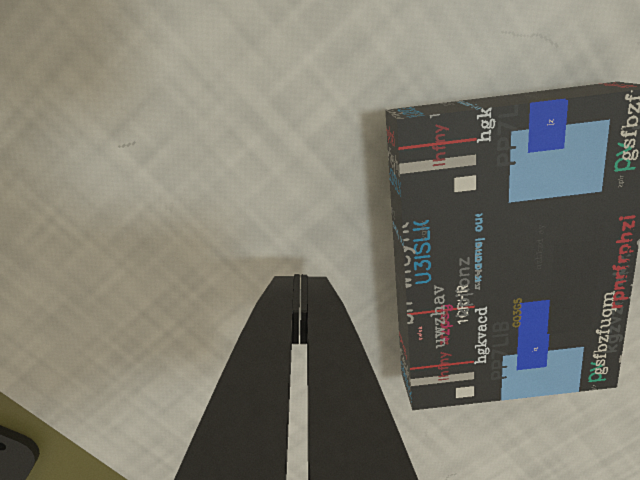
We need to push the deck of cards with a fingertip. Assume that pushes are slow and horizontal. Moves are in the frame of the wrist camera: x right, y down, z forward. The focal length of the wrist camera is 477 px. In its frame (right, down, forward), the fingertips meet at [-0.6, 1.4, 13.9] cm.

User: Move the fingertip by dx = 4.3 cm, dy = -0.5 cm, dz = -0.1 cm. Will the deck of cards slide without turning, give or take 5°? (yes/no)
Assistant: yes
